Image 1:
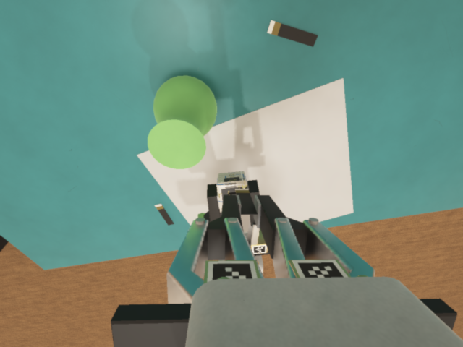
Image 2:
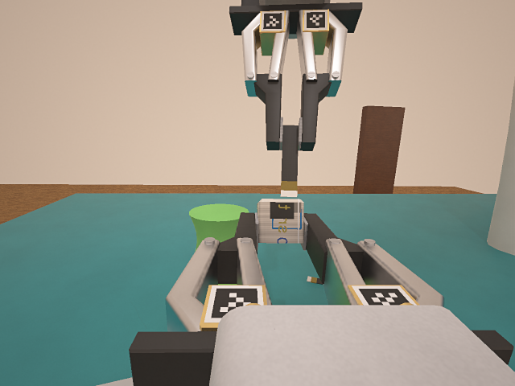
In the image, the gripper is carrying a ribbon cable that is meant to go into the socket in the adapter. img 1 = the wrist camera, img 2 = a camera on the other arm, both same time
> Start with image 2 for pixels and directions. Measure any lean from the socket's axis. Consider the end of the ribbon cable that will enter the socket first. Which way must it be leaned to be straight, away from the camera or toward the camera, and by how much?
Away from the camera, 6°

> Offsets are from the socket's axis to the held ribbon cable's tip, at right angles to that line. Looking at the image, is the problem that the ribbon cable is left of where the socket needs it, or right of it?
It's right of it.

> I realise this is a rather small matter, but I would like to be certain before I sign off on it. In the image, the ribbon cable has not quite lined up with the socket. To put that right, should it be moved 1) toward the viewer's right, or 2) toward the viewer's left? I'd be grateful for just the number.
2

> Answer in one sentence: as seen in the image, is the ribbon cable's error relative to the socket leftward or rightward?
Its error is rightward.

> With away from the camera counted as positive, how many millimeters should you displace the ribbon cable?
-4.9 mm

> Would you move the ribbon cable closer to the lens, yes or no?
Yes

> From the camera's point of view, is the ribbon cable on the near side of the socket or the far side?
The far side.
